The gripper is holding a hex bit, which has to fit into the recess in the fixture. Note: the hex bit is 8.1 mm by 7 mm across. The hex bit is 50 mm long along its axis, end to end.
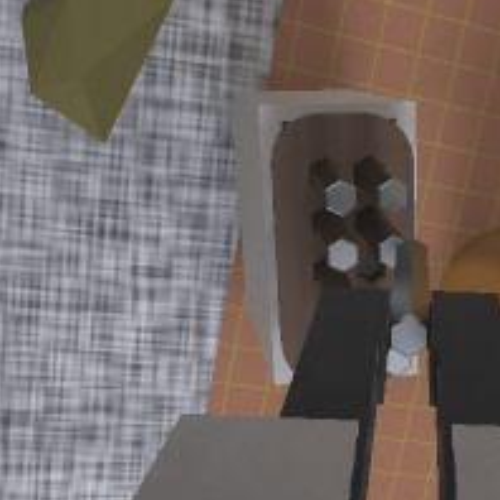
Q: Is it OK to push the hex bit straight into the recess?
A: Not yet. Swing the hex bit's rear end 11° right and 4° up in the image, pivoting on its tip. Turn it 2° counterclockwise, as seen from its rear end. Move the hex bit 3.1 mm left and 13.9 mm down in the image. Then push it straight in.
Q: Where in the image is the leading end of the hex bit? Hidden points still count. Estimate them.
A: (412, 254)
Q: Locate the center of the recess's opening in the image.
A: (371, 268)
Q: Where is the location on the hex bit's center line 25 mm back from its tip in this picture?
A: (410, 289)
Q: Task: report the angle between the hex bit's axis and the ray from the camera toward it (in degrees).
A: 16
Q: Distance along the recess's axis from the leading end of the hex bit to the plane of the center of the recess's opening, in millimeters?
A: Can't tell exactly from this far: about 30 to 55 mm. A closer look would settle it.
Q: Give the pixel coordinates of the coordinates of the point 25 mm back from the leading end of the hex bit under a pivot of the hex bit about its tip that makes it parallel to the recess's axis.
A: (435, 281)
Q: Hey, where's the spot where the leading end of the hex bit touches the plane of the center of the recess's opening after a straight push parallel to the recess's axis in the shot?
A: (381, 218)
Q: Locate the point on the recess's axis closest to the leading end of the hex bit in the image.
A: (398, 313)
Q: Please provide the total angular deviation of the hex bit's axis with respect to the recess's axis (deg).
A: 12
